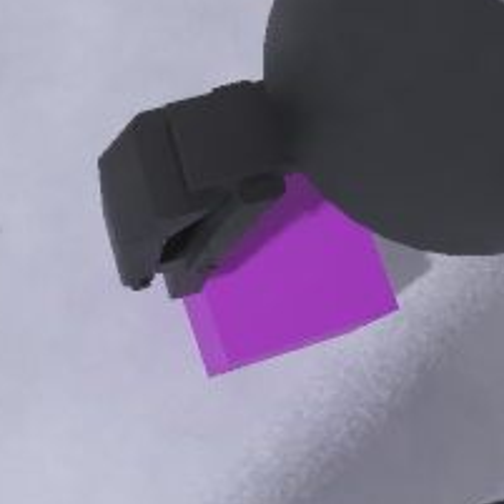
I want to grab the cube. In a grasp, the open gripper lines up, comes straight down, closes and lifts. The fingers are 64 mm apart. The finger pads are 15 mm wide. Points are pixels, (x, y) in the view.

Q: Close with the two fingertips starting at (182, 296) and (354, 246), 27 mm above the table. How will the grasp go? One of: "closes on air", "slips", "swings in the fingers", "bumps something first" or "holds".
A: holds
